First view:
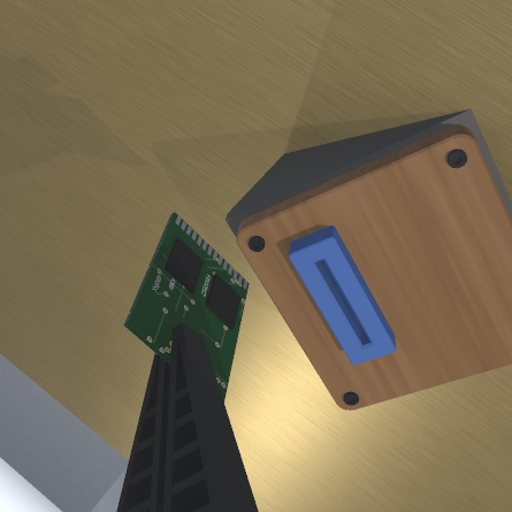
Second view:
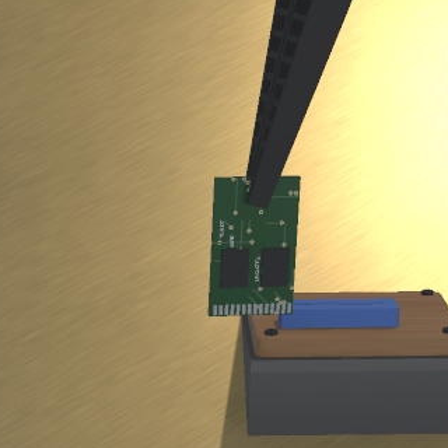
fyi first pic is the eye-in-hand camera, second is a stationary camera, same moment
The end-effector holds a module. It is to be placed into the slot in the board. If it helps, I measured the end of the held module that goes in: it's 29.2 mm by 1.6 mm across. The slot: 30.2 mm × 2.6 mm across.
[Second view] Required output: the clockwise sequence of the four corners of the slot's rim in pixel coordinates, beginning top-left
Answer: (295, 302), (381, 301), (382, 303), (295, 304)
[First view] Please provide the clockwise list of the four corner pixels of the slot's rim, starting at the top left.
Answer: (314, 264), (323, 260), (371, 344), (362, 346)
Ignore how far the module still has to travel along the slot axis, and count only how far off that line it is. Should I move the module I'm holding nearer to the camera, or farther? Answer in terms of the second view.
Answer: I should move it farther.
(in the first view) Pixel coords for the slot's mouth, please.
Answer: (343, 305)
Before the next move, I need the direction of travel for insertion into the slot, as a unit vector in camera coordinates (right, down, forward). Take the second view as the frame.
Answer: [0.02, 0.94, 0.33]
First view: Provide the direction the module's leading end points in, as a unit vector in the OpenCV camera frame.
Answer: [0.20, -0.56, 0.81]
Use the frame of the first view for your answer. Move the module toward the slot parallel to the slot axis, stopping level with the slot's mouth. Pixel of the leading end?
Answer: (211, 245)
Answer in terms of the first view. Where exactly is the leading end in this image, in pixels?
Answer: (210, 249)
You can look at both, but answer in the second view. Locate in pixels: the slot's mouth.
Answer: (338, 303)
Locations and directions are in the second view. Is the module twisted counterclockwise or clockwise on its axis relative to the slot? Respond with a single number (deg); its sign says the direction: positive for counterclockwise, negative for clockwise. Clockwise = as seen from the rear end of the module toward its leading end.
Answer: 13
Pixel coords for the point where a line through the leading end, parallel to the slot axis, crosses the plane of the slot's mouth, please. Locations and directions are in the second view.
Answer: (250, 320)
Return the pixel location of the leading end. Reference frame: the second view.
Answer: (250, 314)
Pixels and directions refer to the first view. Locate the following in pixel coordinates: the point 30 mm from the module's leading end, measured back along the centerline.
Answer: (189, 318)
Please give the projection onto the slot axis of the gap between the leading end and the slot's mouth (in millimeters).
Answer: 2 mm
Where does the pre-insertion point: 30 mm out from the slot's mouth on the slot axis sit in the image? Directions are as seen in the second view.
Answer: (340, 218)
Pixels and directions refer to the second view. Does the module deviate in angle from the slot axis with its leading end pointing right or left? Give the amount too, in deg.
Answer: left, 3°
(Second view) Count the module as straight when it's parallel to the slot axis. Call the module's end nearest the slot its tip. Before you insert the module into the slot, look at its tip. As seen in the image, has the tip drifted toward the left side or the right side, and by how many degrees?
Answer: The left side, 3 degrees
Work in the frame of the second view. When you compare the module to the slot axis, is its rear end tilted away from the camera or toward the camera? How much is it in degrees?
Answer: toward, 1°
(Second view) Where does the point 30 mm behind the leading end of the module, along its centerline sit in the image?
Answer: (254, 227)
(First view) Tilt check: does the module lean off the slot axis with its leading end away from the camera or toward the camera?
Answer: toward
